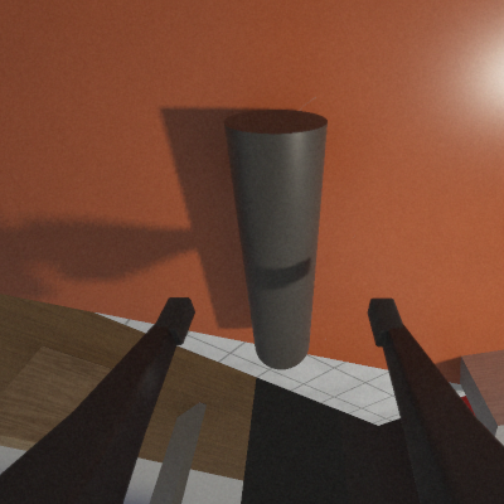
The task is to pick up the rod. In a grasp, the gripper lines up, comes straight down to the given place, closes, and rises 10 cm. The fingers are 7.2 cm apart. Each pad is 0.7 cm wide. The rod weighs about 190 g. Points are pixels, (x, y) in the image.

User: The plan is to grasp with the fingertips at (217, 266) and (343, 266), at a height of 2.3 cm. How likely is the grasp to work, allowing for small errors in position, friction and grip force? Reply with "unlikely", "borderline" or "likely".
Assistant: likely
